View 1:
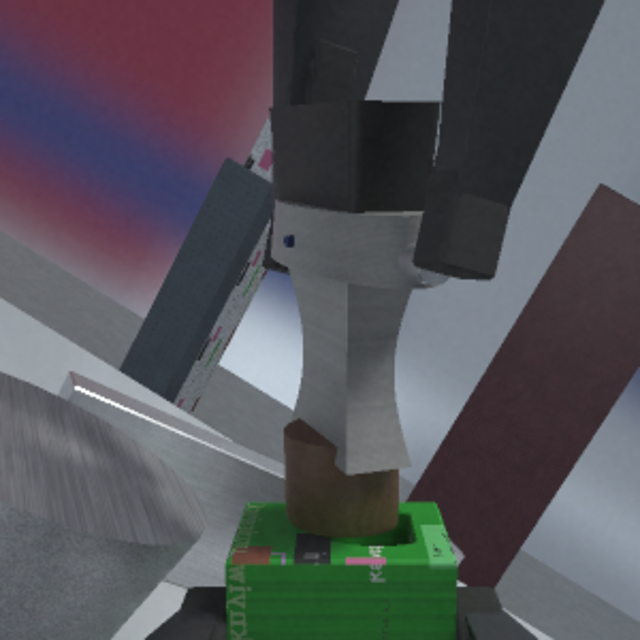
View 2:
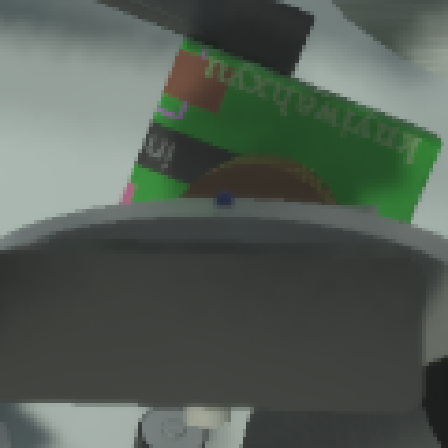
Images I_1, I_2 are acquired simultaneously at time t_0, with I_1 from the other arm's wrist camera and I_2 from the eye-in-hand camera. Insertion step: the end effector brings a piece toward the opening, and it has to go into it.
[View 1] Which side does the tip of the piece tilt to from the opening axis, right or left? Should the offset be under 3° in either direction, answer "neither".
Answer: neither
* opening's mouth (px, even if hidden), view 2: (245, 273)
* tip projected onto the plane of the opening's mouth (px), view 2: (261, 235)
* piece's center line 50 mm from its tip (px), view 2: (221, 299)
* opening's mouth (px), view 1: (376, 526)
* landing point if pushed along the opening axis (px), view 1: (346, 526)
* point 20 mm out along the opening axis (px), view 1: (377, 417)
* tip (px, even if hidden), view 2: (261, 237)
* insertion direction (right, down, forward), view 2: [0.02, -0.10, 0.99]
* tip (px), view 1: (346, 515)

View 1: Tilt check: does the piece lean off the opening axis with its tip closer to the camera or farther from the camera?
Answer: farther

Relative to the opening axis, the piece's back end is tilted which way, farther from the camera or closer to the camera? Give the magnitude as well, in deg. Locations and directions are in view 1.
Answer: closer, 5.0°

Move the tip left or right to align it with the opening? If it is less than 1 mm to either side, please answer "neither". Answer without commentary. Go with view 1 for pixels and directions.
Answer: right

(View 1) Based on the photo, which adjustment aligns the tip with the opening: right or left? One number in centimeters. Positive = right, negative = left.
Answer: 0.55
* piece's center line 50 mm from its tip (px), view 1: (346, 227)
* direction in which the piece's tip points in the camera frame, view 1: [0.00, 0.93, 0.38]
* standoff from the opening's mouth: 0.21 cm

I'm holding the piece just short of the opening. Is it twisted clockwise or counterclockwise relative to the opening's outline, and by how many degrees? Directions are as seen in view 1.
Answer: Counterclockwise, 21.1 degrees.

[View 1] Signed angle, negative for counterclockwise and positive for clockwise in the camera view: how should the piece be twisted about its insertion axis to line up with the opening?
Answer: 21.1°

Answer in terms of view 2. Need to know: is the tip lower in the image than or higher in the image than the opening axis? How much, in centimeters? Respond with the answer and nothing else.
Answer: higher, 0.51 cm
